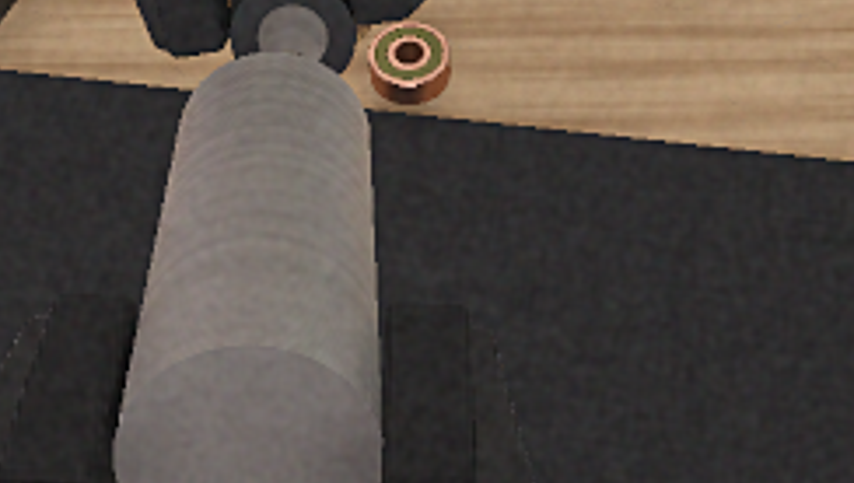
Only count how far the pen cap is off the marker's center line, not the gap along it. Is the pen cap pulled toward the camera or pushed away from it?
pushed
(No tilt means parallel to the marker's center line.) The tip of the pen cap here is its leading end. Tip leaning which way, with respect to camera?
Away from the camera.
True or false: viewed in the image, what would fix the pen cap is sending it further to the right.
True
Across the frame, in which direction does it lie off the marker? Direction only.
left
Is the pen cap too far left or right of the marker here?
left
